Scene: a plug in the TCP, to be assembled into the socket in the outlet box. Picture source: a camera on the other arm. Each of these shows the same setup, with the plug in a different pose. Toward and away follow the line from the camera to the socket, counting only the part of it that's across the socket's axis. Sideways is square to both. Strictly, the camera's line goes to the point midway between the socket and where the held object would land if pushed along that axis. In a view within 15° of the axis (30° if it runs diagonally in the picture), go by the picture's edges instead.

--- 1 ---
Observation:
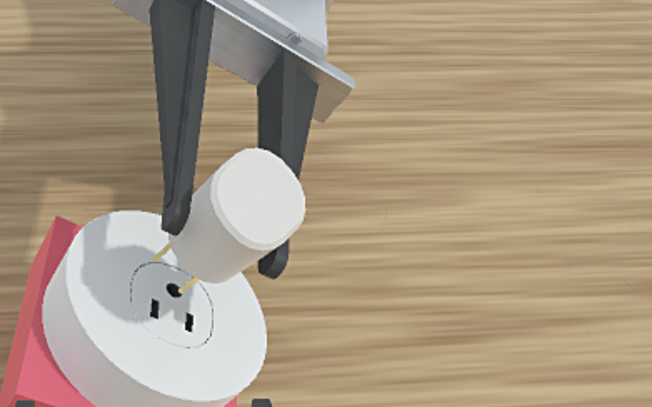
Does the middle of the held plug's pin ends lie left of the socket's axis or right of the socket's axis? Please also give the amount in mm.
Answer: 6 mm left

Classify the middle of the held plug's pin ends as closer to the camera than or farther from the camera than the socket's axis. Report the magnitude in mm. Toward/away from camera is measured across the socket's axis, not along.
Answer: 5 mm farther

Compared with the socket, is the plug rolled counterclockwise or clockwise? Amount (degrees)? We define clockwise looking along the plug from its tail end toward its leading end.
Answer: 32 deg clockwise

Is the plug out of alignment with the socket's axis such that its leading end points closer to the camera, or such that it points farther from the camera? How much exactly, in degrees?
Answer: 16 deg farther
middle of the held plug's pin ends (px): (182, 262)
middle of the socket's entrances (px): (173, 303)
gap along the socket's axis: 12 mm

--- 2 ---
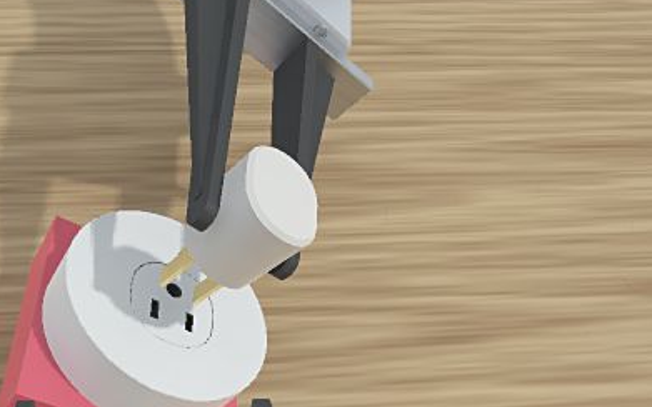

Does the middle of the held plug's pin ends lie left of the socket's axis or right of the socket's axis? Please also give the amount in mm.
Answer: 4 mm left

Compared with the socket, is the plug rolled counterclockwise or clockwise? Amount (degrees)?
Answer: 0 deg

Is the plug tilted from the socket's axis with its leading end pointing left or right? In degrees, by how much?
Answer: 10 deg left

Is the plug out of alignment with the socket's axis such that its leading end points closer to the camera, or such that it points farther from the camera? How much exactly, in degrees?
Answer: 3 deg farther
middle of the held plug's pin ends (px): (180, 274)
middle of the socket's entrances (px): (173, 303)
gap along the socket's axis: 13 mm

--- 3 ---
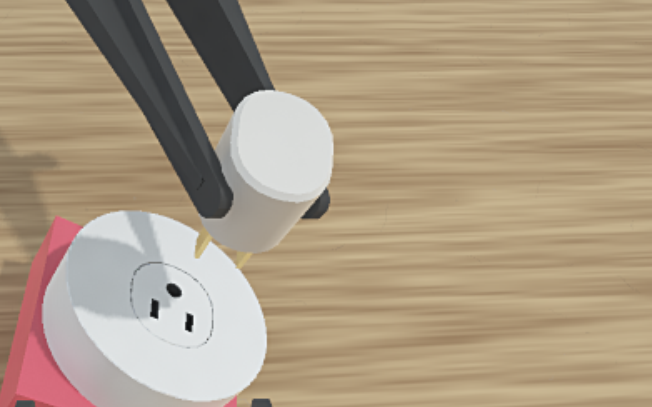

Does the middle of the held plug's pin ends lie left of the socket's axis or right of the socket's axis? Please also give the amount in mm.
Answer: 2 mm left

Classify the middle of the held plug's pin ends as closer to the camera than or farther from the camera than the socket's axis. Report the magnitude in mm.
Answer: 1 mm farther

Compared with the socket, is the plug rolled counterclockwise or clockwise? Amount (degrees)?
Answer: 2 deg counterclockwise

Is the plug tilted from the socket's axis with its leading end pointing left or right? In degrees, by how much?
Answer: 3 deg right

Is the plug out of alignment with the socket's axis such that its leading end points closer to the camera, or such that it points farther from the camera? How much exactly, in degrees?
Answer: 20 deg farther
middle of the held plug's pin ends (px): (219, 239)
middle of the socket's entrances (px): (173, 303)
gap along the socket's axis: 30 mm

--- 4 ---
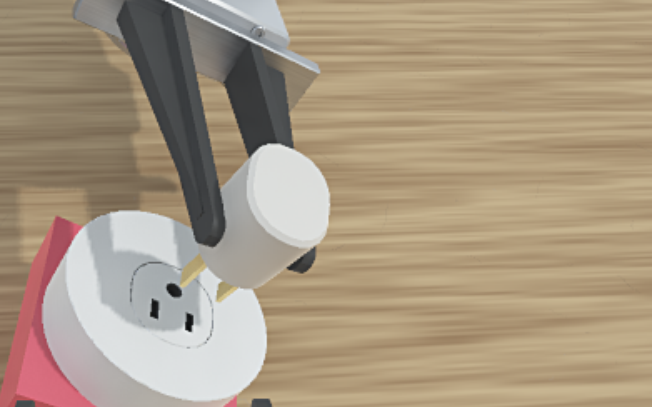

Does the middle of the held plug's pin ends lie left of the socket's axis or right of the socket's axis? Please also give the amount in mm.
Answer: 1 mm right

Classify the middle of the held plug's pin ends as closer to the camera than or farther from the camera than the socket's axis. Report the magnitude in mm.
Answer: 2 mm farther

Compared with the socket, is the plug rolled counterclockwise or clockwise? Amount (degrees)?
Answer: 0 deg

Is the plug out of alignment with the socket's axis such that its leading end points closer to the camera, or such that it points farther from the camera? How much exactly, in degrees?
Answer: 11 deg farther
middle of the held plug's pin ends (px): (203, 272)
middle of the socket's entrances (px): (173, 303)
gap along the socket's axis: 16 mm
